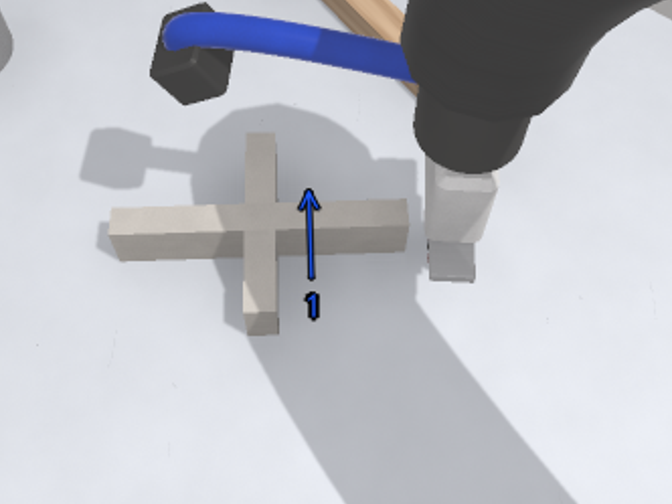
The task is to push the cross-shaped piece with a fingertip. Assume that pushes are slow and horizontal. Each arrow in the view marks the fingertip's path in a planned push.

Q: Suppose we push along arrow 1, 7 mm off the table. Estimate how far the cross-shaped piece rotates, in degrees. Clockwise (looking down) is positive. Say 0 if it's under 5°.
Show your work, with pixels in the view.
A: The push goes from (311, 277) to (308, 192).
In the view, it goes mostly up.
The center of mass is at (261, 230). Projected to the push's height, it's at (262, 237).
The push's line passes right of the center of mass.
Pushing up, right of the center of mass, turns it counterclockwise.
Answer: -35
